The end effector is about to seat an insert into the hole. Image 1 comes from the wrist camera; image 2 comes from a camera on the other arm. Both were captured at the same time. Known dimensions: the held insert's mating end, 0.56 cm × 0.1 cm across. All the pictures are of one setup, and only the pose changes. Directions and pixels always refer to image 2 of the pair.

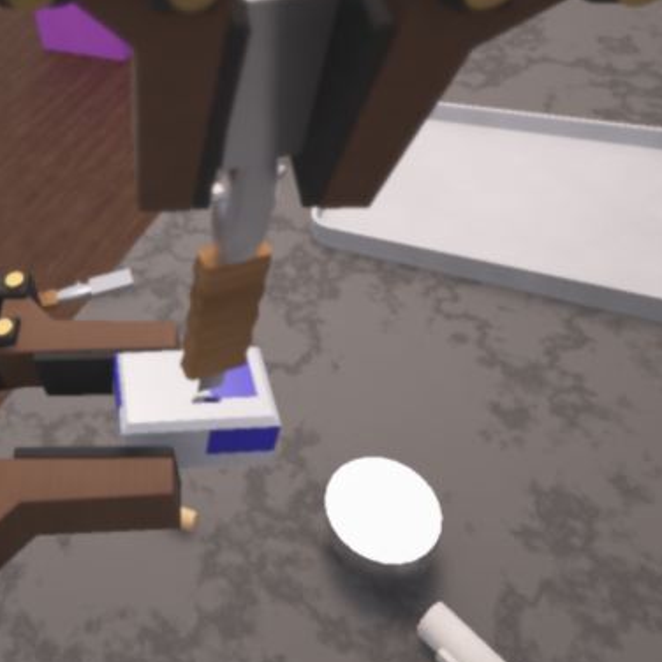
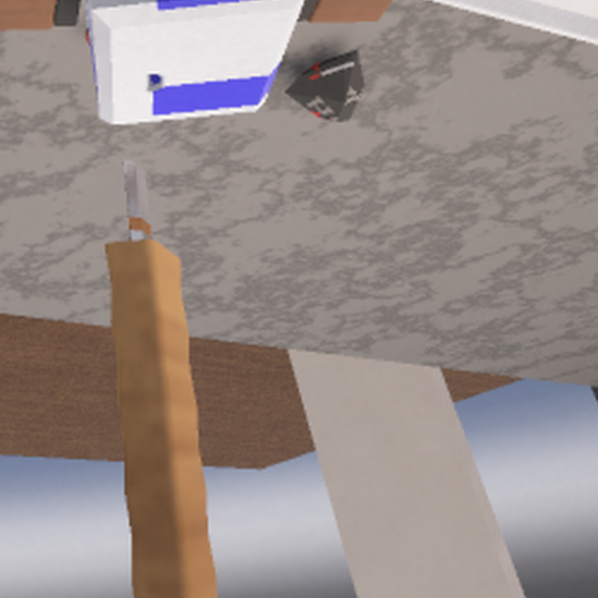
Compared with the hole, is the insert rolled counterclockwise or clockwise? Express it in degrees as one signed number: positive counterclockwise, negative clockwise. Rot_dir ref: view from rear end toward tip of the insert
15
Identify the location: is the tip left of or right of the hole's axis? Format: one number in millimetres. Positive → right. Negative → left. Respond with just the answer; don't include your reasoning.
-3.3
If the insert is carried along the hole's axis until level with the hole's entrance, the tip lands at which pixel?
[123, 84]
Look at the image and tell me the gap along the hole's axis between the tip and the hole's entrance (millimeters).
9.0

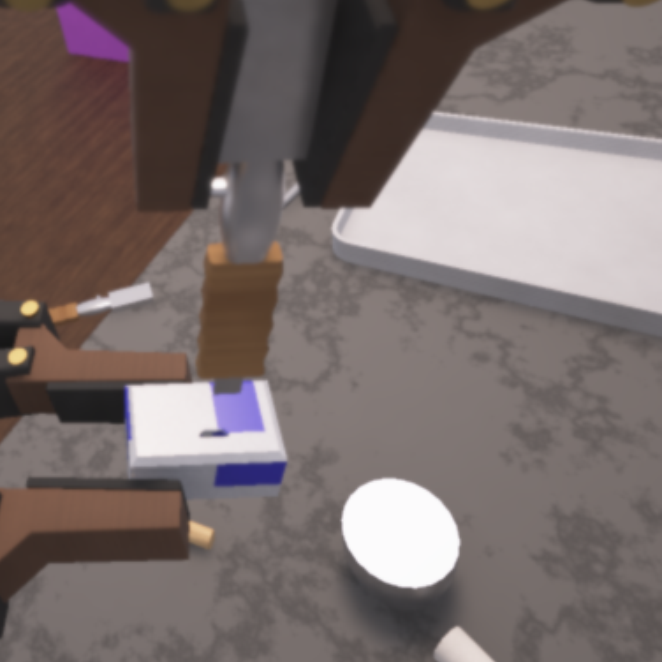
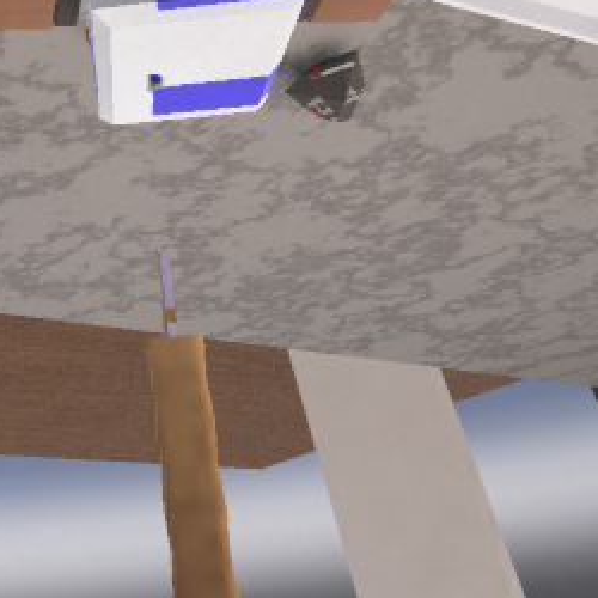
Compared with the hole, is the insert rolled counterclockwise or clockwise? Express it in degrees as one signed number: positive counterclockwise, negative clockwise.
0
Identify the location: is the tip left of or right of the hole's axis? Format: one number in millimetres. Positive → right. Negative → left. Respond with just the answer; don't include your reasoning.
-2.0
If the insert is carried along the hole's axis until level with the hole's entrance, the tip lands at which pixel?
[136, 88]
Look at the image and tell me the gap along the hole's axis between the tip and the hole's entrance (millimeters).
17.5
